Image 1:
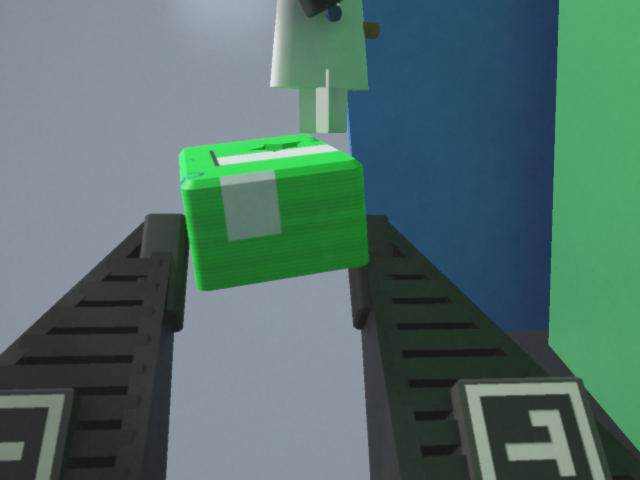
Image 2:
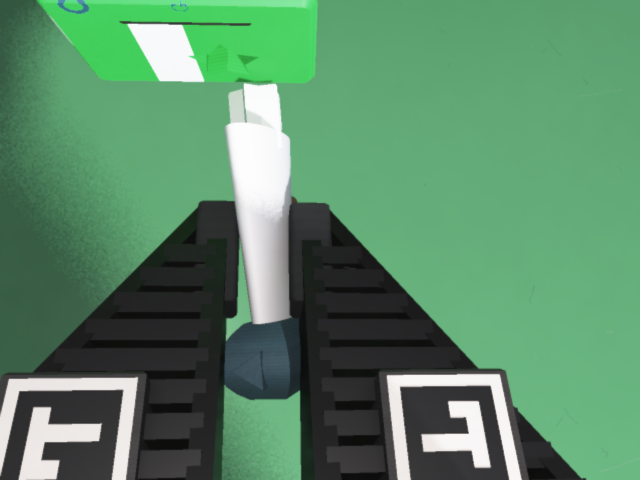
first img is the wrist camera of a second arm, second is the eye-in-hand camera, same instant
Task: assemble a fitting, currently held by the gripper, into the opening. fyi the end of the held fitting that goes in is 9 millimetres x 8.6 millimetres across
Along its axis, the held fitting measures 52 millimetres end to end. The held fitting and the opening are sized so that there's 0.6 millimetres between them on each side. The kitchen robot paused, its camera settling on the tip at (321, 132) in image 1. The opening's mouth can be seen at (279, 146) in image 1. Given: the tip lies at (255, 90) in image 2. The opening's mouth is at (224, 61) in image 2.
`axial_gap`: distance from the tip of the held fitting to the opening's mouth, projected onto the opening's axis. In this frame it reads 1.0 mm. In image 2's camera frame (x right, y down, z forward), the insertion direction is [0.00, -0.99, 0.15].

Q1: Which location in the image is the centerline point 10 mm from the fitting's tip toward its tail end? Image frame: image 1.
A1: (321, 76)
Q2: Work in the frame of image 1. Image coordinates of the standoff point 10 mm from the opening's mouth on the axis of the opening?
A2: (273, 88)
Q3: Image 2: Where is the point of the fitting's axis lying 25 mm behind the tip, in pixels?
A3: (267, 233)
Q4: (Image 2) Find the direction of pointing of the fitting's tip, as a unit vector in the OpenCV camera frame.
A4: [-0.08, -1.00, 0.04]
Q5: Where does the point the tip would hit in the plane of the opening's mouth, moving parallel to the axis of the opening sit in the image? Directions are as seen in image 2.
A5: (255, 84)
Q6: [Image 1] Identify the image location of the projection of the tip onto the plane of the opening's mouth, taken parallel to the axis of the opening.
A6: (321, 138)
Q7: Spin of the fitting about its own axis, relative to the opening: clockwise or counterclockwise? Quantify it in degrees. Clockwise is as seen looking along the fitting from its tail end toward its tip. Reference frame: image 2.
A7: 19.9 degrees counterclockwise
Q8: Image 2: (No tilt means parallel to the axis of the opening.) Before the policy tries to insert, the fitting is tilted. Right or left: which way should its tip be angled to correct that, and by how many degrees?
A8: Right, 5.9 degrees
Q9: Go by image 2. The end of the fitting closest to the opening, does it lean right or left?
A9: It leans left.
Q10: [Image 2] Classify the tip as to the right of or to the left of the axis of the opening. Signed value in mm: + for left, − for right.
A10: -5
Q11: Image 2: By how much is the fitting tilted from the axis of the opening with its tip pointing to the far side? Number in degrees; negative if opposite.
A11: -5.7
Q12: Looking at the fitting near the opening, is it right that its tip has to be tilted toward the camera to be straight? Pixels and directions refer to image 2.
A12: No
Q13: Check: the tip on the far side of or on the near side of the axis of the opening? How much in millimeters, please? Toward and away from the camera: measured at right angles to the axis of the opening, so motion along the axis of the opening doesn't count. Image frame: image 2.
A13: 8 mm to the far side
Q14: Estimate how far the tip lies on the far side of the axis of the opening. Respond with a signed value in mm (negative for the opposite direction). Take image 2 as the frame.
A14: 8
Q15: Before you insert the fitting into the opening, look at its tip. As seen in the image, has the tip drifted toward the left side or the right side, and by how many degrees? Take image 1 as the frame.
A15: The left side, 5.2 degrees
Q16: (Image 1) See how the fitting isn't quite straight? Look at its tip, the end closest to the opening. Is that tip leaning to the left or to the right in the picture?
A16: Left
